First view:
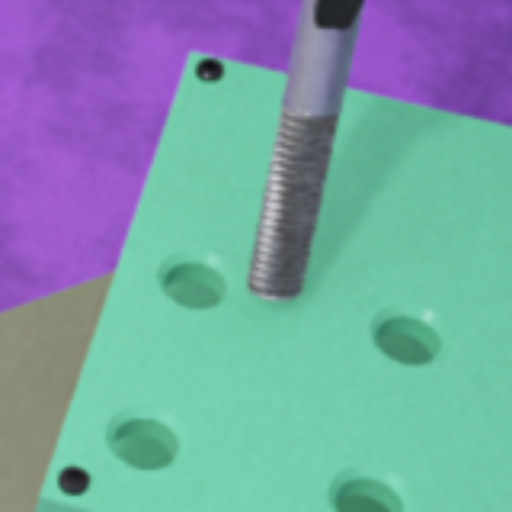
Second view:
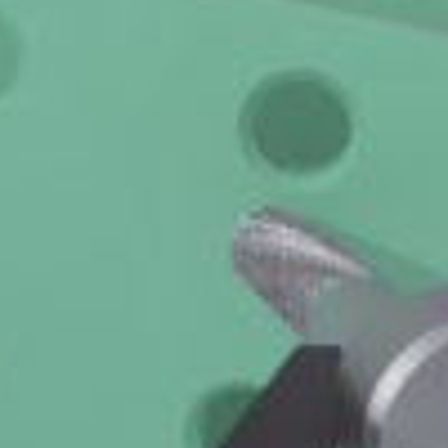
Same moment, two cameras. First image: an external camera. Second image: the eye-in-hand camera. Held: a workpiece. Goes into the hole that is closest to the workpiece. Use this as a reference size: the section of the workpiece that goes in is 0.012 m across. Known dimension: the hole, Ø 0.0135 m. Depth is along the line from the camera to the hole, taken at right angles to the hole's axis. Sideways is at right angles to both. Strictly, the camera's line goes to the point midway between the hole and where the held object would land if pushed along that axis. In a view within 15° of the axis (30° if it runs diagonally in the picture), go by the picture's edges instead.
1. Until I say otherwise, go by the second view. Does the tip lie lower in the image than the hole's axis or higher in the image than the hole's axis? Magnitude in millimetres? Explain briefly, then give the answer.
Tip at (271, 247), hole at (301, 131)
Gap along the axis ≈ 3.6 mm
Pushed straight in, it lands at (274, 239)
Its miss has a component of 108.5 px down in the image
Scale that way ≈ 7.17 px/mm
Offset = 108.5 / 7.17 = 15.1 mm
Answer: 15.1 mm lower
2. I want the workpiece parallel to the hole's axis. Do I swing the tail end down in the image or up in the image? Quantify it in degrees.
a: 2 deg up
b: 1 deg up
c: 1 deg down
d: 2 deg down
d
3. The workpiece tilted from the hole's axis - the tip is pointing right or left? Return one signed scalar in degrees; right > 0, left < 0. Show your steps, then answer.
Tip at (271, 247)
50 mm back along its center line: (386, 348)
If it were straight, that would be at (216, 375)
The difference has a component of 167.1 px right
At about 9.44 px/mm, that's 167.1 / 9.44 = 17.7 mm
Its tail end leans asin(17.7 / 50) = 21° that way, so its tip points left
Answer: -21
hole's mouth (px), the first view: (197, 279)
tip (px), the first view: (273, 289)
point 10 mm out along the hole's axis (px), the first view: (207, 246)
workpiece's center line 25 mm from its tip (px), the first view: (296, 176)
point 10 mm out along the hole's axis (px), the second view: (293, 147)
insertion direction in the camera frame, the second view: [0.00, -0.31, 0.95]
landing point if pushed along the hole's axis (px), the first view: (269, 301)
